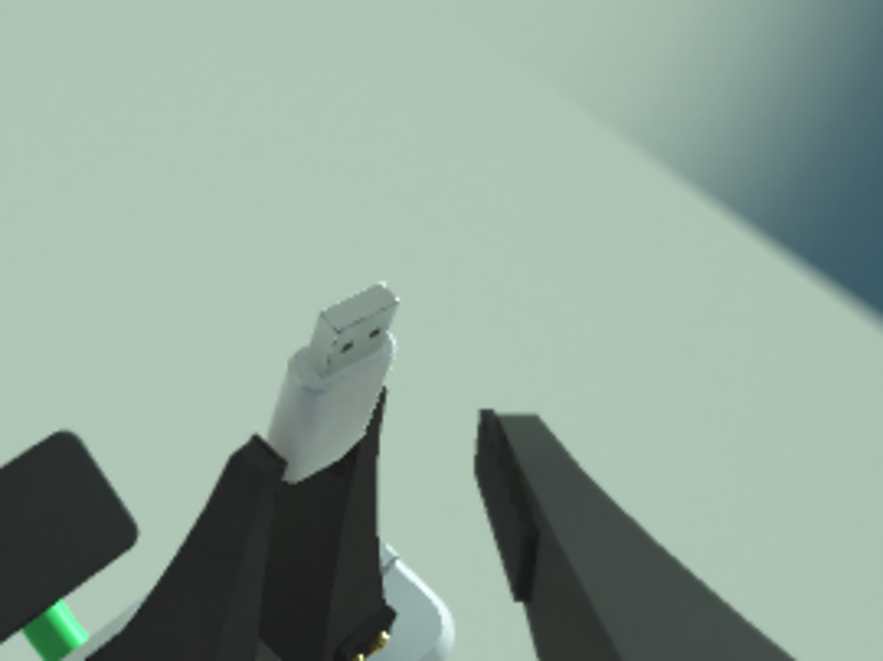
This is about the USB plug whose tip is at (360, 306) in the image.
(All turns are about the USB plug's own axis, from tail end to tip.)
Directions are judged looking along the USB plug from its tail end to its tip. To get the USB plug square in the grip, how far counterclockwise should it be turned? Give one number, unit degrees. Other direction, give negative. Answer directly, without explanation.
-8
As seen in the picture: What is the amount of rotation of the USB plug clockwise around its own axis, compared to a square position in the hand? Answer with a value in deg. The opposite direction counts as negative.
8
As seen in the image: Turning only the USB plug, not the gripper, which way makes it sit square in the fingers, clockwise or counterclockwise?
Counterclockwise
